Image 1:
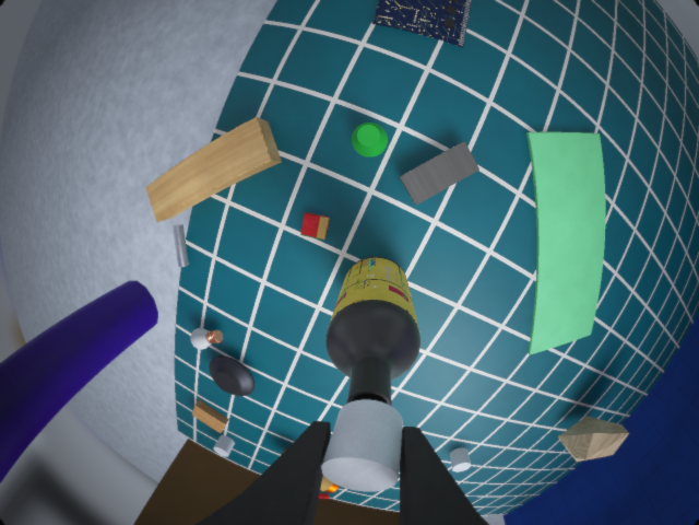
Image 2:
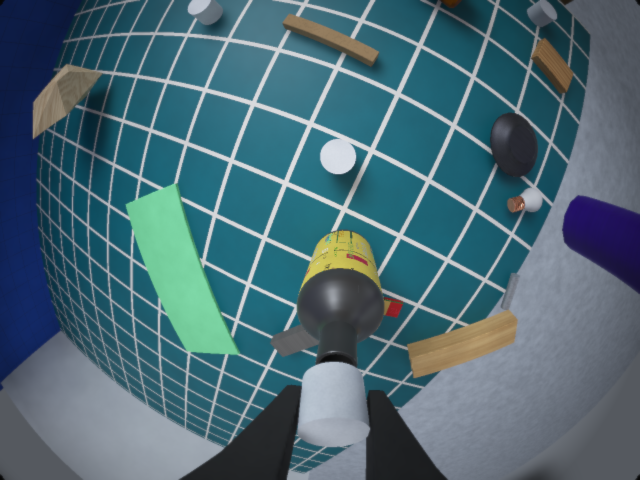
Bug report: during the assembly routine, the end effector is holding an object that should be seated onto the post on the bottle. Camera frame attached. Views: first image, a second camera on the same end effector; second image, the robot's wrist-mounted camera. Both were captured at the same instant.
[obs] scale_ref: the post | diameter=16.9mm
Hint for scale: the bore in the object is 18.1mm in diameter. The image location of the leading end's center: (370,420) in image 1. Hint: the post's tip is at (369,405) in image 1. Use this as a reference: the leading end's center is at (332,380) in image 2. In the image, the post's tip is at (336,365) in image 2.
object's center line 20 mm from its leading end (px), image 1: (360,467)
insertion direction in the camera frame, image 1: [0.11, -0.31, 0.95]
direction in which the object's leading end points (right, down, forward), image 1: [0.19, -0.30, 0.93]
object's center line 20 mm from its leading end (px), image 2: (333,425)
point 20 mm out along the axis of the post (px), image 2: (332,406)
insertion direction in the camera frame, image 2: [0.11, -0.31, 0.94]
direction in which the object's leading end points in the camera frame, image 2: [0.02, -0.32, 0.95]
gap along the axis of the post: 7.8 mm
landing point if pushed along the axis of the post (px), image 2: (334,366)
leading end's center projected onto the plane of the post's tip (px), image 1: (371,404)

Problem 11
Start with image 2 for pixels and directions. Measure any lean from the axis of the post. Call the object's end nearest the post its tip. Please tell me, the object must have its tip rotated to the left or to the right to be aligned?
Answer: To the right.

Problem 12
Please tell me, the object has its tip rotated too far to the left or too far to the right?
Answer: Too far to the left.
